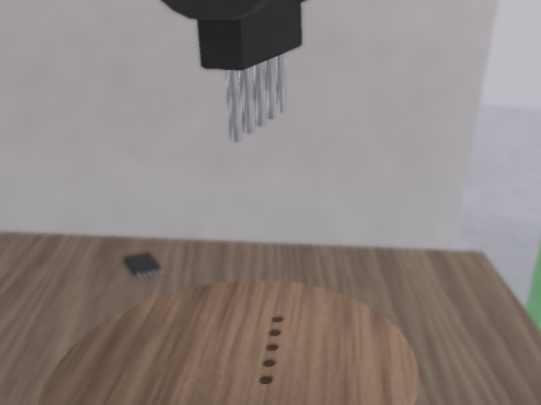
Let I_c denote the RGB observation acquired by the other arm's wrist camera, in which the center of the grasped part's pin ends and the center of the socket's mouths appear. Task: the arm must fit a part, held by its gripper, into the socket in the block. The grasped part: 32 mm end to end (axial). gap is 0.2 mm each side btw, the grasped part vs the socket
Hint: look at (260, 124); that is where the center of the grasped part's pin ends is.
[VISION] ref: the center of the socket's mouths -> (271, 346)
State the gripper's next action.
Twist the part 14.1° counterclockwise, as seen from its back end. Then push it straight in.
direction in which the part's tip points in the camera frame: [0.00, 0.93, 0.36]
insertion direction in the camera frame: [0.00, 0.93, 0.37]
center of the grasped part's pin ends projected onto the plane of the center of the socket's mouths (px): (271, 346)
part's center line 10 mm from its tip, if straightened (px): (256, 34)
